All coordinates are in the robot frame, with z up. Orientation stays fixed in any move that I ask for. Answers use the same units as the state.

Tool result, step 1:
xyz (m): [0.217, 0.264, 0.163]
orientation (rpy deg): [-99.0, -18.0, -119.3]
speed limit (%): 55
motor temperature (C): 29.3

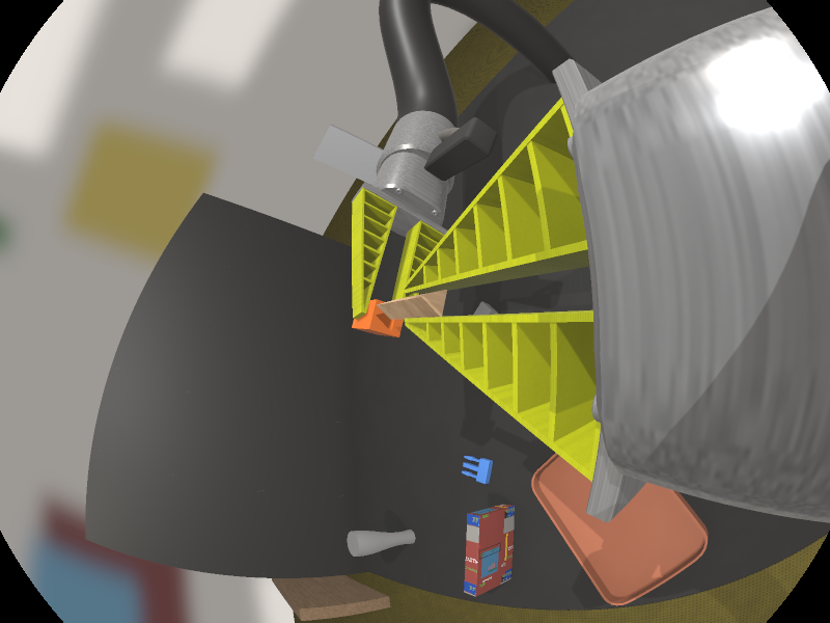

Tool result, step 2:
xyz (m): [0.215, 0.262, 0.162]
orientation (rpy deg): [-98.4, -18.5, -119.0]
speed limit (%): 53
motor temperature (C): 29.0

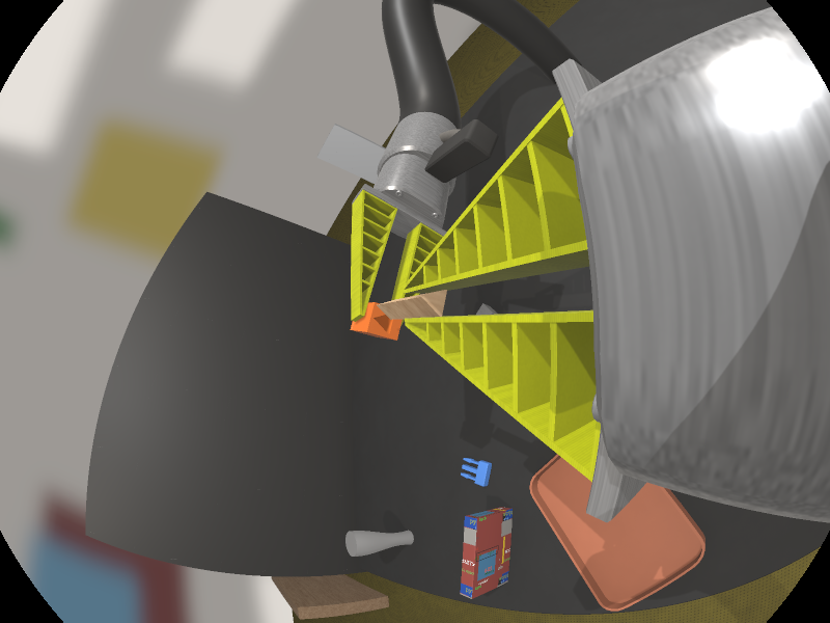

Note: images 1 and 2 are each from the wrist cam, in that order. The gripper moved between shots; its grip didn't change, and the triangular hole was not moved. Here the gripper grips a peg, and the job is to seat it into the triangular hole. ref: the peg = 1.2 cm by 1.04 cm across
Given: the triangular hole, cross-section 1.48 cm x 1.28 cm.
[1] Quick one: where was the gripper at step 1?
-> [0.217, 0.264, 0.163]
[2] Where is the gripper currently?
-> [0.215, 0.262, 0.162]
